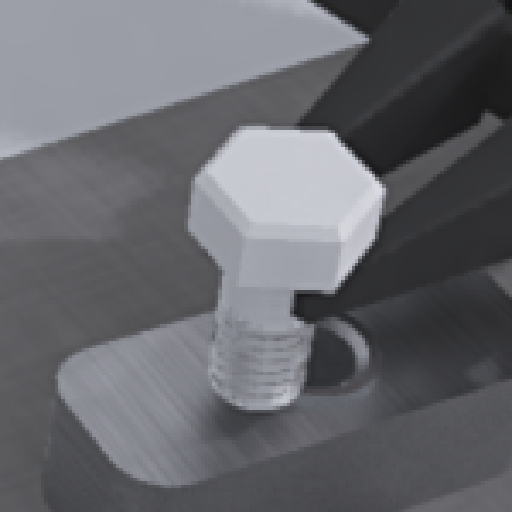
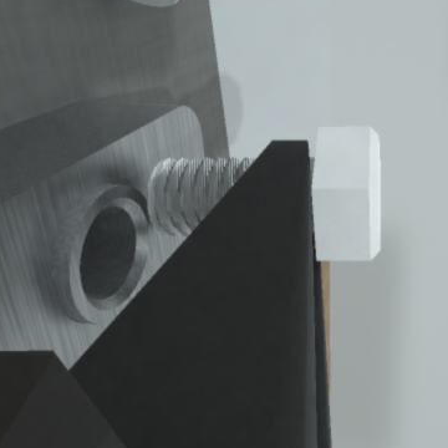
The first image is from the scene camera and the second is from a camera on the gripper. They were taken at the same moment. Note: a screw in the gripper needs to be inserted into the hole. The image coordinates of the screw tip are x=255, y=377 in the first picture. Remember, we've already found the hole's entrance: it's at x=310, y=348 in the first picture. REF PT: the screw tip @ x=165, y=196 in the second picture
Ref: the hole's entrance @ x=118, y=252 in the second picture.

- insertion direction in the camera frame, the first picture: [-0.08, 0.73, 0.68]
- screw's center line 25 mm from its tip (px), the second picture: x=264, y=195
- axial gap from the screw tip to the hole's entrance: 2.2 mm
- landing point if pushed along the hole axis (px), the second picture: x=156, y=196
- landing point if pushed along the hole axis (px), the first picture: x=253, y=386
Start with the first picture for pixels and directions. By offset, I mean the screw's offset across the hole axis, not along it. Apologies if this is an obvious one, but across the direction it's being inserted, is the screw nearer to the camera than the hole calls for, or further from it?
nearer
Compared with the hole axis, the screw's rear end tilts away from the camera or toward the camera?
toward
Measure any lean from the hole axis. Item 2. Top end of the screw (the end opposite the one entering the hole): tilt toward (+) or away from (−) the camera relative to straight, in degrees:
4°
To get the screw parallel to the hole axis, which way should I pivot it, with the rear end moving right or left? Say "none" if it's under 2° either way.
none
